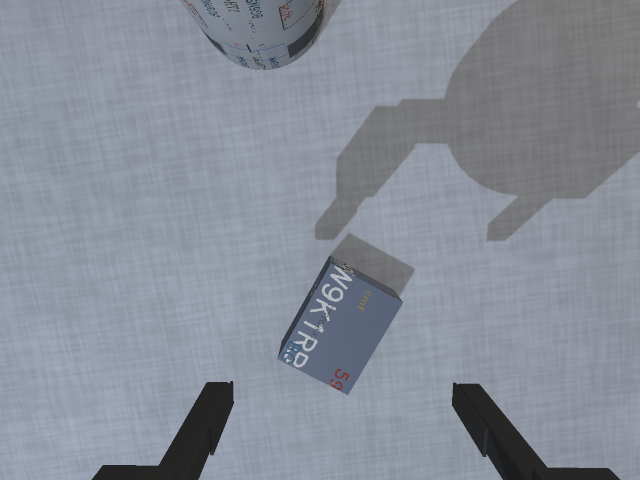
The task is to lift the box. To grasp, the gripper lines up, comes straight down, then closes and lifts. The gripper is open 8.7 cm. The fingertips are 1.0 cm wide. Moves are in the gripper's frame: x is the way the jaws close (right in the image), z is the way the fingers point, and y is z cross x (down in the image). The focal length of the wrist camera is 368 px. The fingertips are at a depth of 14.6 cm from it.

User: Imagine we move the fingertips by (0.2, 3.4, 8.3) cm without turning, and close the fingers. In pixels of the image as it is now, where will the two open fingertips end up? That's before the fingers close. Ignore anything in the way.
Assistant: (267, 370) and (404, 370)

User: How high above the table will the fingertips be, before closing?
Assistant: 1.1 cm

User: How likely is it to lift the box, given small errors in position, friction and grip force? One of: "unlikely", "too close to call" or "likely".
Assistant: unlikely

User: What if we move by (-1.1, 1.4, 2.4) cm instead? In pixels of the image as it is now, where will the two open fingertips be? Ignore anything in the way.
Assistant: (222, 392) and (408, 393)

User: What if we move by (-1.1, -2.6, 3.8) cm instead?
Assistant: (227, 300) and (404, 301)

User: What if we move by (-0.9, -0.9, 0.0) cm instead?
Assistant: (210, 370) and (430, 371)

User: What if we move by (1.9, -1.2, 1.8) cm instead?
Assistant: (285, 345) and (482, 346)
